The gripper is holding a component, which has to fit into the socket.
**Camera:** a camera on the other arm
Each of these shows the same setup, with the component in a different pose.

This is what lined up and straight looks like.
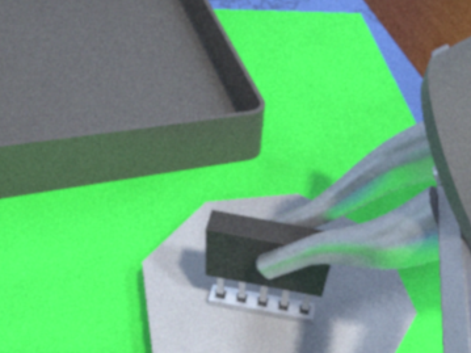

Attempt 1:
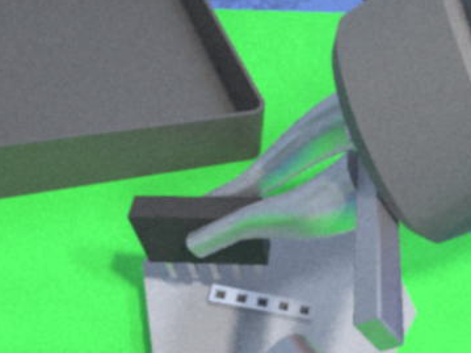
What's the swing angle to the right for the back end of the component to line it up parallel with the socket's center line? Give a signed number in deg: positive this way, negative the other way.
11.5

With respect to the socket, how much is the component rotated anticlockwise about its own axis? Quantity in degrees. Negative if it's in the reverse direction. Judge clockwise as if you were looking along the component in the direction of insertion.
2.8

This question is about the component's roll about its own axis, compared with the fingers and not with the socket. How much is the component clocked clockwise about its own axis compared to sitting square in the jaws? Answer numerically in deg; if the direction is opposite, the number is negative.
0.4

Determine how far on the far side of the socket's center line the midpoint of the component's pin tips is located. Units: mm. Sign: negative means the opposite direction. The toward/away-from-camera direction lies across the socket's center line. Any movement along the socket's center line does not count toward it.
3.5

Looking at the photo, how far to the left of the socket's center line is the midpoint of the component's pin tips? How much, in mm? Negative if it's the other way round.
17.1

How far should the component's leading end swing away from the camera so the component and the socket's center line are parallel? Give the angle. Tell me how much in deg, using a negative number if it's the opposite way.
-3.1

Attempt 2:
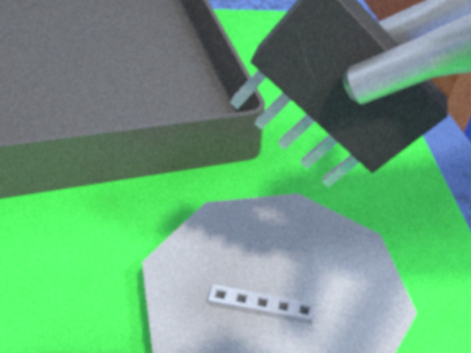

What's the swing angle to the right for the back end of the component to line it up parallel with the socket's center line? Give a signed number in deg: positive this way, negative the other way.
-33.9

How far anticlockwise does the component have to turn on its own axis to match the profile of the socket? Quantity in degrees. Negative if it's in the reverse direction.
3.6

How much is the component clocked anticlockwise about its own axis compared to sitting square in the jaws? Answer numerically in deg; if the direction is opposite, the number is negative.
-1.3

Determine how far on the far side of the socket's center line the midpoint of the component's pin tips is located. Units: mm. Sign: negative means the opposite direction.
-2.4

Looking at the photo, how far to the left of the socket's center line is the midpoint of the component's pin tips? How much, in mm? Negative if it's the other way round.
0.3

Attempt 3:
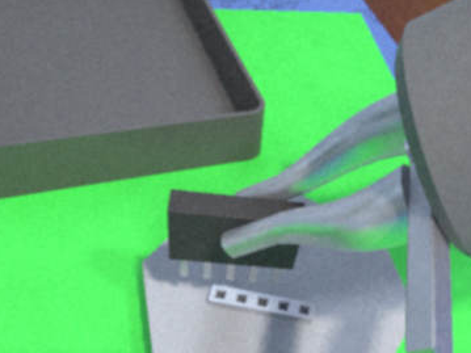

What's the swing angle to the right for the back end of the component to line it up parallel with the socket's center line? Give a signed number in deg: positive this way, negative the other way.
-2.3

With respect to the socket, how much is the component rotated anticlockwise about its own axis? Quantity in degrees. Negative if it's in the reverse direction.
9.1

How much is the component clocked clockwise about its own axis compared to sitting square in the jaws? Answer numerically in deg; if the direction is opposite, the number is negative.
-9.1

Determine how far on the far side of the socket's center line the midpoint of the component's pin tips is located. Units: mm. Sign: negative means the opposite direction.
0.7

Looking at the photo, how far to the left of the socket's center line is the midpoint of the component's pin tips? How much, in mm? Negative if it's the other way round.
12.6

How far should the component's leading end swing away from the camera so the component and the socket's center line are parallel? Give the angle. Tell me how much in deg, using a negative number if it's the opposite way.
-2.5

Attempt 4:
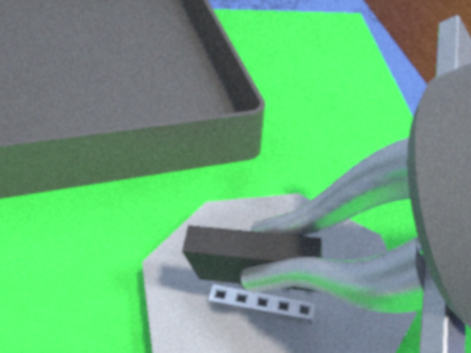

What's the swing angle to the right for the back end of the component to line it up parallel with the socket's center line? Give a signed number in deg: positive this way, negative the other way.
8.9

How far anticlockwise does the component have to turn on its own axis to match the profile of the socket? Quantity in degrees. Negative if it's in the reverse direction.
-0.8

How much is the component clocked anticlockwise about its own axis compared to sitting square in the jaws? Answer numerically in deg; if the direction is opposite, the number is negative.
0.7

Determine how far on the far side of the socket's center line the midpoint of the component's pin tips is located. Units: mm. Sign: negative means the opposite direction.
0.0

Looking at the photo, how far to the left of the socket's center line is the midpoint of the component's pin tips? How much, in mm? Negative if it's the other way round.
-0.2

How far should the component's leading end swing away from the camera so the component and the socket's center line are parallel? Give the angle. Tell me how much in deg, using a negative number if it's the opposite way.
-18.0

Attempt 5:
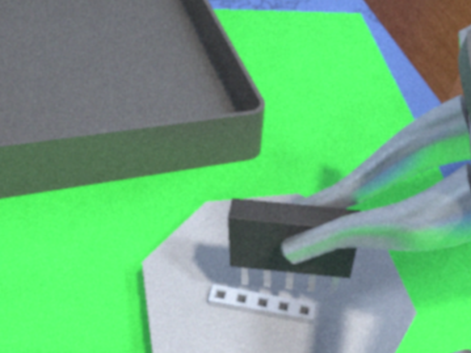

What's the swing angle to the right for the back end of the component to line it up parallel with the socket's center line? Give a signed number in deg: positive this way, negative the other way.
3.7

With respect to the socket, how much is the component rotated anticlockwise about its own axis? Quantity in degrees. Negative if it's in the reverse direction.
3.3

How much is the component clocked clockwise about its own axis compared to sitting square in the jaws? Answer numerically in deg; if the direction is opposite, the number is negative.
-3.3

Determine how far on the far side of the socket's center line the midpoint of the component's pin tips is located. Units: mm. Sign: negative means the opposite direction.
2.2

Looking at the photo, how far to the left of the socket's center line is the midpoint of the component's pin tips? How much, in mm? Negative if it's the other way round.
-8.8

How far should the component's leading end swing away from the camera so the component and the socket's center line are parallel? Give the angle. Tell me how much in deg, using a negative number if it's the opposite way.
0.0

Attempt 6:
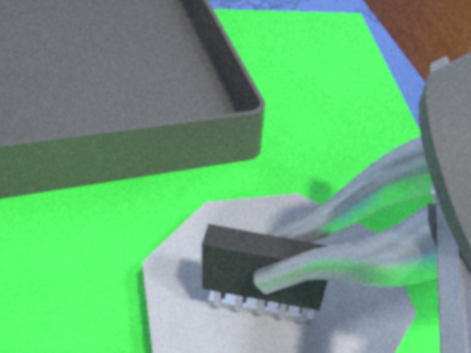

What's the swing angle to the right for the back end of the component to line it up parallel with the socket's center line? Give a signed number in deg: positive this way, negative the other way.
0.0

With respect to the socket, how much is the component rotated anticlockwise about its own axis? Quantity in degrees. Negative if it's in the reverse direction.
0.0

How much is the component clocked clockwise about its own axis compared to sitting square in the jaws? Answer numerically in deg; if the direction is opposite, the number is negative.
0.0

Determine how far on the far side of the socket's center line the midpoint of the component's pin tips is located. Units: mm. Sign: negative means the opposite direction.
-4.8

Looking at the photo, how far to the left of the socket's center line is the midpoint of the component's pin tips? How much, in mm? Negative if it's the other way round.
0.4

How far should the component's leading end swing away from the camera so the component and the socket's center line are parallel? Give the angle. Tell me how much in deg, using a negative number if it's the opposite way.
0.0
